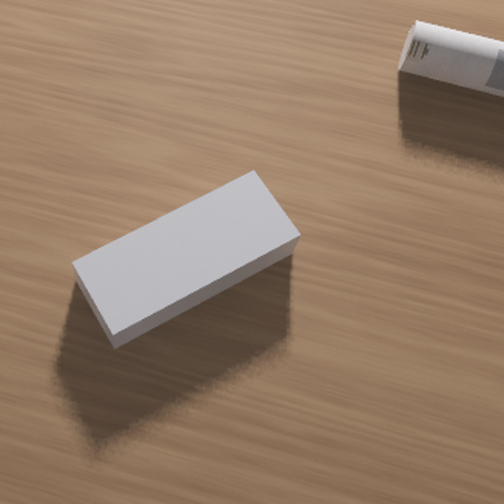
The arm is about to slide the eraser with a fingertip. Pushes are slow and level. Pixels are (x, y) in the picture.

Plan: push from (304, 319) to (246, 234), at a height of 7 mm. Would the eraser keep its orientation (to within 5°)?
No
